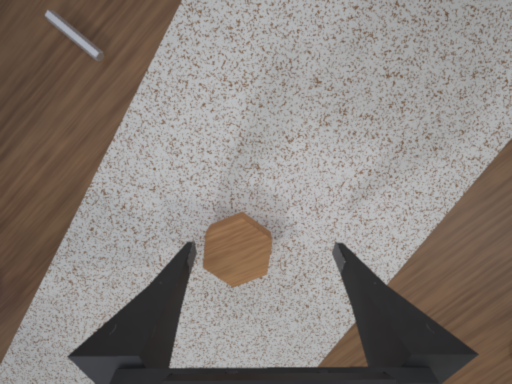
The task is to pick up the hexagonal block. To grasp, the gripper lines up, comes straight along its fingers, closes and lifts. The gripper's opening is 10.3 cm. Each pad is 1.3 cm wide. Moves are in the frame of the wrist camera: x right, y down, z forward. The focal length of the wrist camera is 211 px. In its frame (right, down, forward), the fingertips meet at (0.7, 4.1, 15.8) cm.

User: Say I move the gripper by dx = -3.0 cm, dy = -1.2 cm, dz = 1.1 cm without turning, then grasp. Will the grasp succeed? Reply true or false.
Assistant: true

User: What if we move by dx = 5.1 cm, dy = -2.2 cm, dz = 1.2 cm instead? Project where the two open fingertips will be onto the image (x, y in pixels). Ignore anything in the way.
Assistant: (263, 215) and (390, 216)

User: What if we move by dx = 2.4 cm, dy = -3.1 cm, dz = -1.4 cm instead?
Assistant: (225, 206) and (375, 207)

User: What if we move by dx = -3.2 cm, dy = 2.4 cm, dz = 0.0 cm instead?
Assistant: (152, 278) and (290, 278)

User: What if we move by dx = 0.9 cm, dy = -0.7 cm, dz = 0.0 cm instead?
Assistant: (208, 237) and (345, 238)

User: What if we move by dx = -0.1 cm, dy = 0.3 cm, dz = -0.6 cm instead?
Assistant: (191, 252) and (334, 253)
